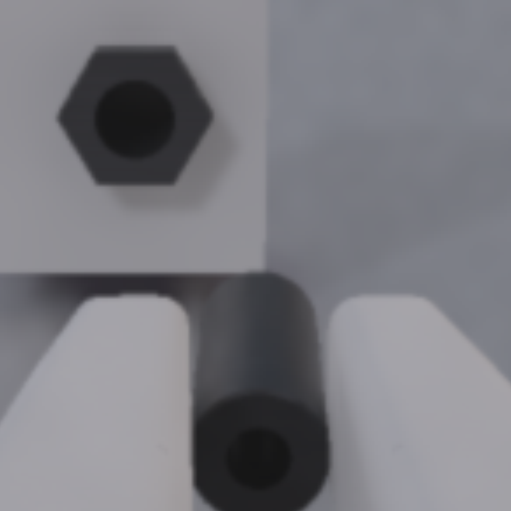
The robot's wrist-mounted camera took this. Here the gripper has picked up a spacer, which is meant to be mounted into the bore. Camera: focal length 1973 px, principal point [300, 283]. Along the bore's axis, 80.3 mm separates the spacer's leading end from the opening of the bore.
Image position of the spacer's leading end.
[258, 327]
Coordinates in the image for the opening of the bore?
[134, 119]
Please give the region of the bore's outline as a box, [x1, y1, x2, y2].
[94, 80, 174, 158]
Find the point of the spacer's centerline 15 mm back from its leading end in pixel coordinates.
[258, 388]
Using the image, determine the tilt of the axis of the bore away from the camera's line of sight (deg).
12
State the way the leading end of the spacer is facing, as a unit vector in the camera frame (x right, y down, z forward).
[-0.02, -0.25, 0.97]
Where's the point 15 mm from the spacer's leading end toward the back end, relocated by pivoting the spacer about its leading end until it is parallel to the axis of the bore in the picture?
[264, 397]
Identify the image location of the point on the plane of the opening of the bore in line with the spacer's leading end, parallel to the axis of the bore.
[239, 107]
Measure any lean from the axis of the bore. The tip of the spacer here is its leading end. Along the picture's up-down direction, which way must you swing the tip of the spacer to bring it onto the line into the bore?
Upward
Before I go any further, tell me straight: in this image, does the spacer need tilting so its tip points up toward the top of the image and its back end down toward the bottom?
Yes
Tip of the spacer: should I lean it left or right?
Left.
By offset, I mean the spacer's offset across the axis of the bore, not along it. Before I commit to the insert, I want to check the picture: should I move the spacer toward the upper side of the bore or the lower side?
Move it toward the lower side in the picture.
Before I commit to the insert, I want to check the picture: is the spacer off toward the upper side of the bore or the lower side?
It's off toward the upper side in the picture.
